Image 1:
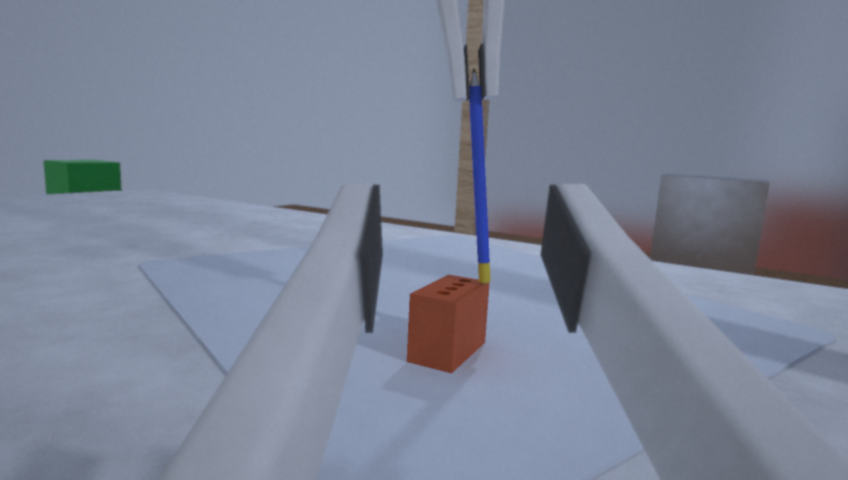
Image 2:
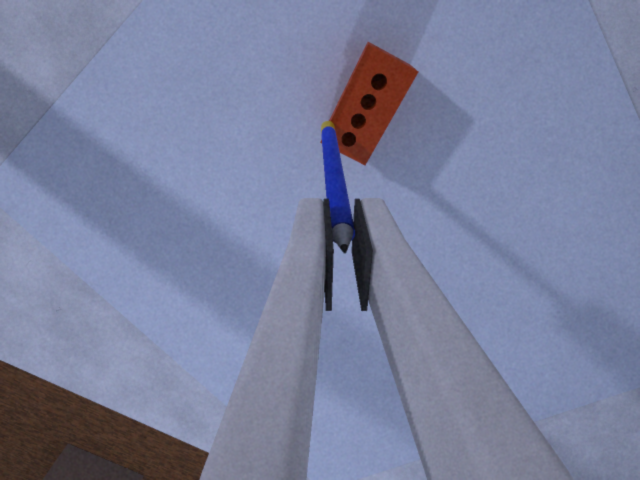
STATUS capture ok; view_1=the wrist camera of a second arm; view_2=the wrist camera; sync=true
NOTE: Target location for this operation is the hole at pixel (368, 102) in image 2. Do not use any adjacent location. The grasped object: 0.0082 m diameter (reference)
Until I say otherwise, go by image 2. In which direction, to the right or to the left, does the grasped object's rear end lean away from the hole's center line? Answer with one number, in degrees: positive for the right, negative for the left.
+6.7
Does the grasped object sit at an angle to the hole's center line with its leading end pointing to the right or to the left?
left
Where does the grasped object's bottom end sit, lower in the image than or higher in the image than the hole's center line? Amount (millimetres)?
lower, 14.5 mm
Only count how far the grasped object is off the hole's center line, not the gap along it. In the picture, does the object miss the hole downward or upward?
It misses downward in the picture.
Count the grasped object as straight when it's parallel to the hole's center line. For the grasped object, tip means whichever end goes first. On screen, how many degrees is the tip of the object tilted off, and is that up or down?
2.0°, up
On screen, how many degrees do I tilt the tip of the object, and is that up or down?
2.0°, down
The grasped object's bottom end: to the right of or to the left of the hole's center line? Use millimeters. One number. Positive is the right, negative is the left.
-23.1
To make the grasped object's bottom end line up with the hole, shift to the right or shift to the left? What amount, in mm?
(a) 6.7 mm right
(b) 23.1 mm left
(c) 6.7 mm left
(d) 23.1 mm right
d
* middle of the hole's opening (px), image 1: [451, 288]
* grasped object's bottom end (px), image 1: [484, 282]
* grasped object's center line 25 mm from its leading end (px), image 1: [482, 245]
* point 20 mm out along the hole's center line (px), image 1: [453, 258]
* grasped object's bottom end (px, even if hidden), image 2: [327, 127]
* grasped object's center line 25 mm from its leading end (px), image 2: [329, 139]
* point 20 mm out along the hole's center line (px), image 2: [368, 108]
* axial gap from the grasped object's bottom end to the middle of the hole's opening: 1.6 mm
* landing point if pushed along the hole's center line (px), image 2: [327, 126]
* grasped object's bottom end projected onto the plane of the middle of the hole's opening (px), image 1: [484, 284]
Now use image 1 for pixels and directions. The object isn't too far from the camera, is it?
Yes, it is.
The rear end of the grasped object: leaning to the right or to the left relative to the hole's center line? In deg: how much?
left, 6.8°
